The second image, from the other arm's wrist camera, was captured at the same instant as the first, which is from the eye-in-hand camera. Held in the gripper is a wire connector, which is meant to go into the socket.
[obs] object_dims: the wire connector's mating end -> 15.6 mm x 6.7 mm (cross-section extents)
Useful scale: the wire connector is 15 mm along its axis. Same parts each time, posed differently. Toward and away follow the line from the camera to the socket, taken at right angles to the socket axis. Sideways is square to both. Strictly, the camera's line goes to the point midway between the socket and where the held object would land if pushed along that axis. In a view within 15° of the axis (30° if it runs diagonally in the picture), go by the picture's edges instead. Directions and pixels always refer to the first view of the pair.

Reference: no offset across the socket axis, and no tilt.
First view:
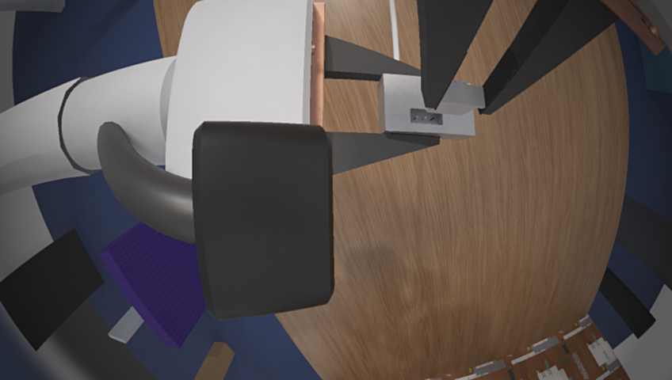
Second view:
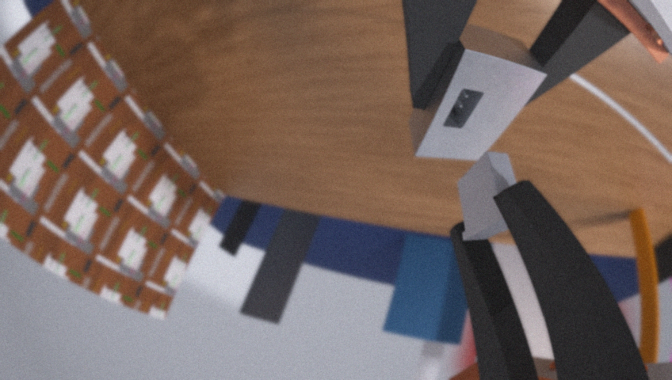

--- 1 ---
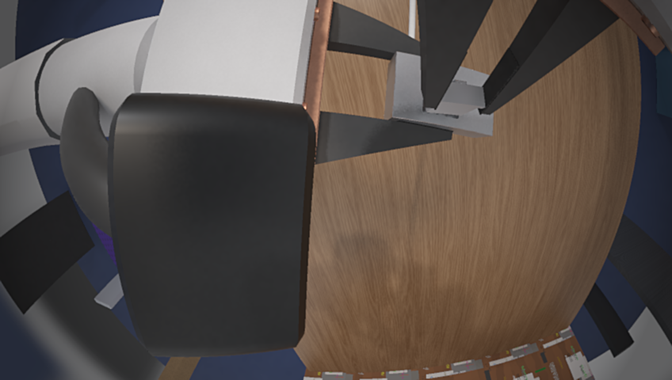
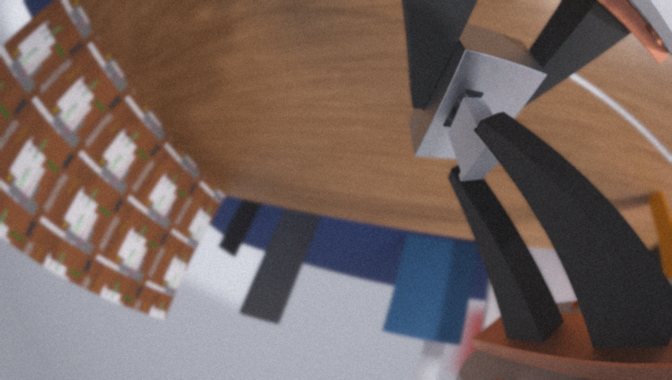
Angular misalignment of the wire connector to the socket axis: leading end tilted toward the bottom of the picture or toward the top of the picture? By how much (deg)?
Down, 5°

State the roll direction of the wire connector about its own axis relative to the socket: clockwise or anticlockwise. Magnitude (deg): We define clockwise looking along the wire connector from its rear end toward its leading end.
Anticlockwise, 6°

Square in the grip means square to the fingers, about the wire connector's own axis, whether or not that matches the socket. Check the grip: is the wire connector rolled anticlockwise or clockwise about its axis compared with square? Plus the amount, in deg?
0°

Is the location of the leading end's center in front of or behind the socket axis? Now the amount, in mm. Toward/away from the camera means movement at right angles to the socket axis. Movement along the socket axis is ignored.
0.0 mm

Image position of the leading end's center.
(444, 105)
